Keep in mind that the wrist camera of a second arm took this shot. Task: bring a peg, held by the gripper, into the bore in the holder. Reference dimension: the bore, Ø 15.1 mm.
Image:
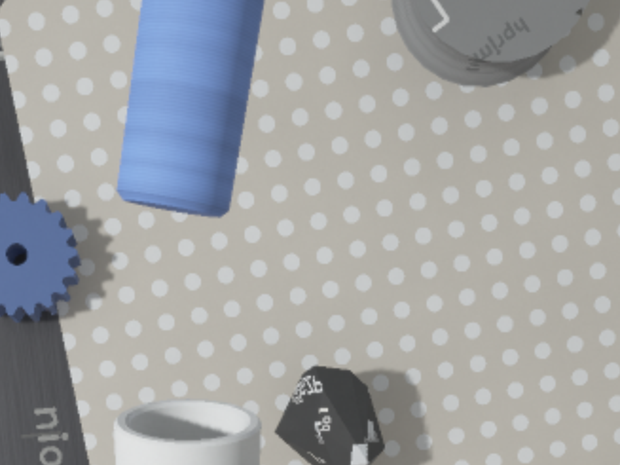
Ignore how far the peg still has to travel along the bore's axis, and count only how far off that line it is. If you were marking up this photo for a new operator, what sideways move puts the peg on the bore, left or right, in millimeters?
Right, 1.8 mm
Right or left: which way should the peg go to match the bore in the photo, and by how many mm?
Right, 1.8 mm
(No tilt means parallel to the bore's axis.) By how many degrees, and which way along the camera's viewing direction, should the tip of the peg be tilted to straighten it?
9° away from the camera
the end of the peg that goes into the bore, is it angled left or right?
left
